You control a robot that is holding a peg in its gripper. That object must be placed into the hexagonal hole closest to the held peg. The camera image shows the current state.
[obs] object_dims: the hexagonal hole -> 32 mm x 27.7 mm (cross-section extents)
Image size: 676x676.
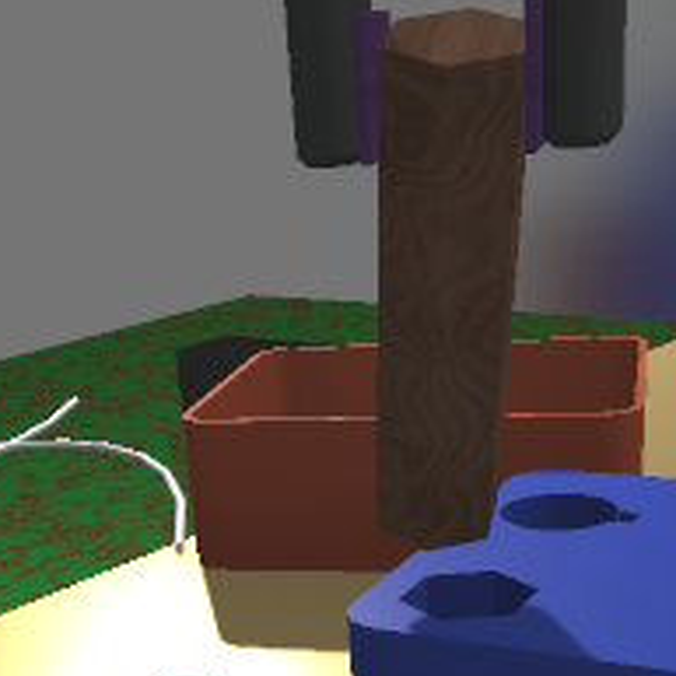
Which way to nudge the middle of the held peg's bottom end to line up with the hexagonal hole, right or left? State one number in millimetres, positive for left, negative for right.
-6.5

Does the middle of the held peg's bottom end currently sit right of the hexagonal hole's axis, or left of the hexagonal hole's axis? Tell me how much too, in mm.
left, 6.5 mm

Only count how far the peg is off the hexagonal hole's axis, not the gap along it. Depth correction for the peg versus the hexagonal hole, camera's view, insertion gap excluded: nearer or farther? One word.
nearer

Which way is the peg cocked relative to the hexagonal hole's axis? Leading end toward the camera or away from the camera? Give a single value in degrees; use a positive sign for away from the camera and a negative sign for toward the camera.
19

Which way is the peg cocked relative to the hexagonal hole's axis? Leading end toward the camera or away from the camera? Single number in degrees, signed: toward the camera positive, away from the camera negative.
-19

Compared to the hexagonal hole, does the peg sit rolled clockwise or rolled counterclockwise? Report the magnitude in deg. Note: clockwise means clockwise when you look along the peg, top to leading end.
counterclockwise, 14°

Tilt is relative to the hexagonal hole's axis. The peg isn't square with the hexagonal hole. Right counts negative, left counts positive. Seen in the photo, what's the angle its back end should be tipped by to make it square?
4°

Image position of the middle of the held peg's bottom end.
[437, 512]

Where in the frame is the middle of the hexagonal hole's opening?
[468, 594]

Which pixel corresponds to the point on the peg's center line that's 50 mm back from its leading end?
[446, 317]

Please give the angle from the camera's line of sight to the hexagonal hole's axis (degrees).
68°

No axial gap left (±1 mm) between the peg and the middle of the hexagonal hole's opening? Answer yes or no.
no

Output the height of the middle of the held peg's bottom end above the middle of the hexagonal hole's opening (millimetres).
15.9 mm

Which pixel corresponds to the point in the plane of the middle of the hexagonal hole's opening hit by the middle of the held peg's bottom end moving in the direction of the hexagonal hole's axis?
[439, 577]

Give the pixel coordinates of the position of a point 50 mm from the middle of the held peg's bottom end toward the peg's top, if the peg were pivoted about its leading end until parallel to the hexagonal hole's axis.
[430, 292]
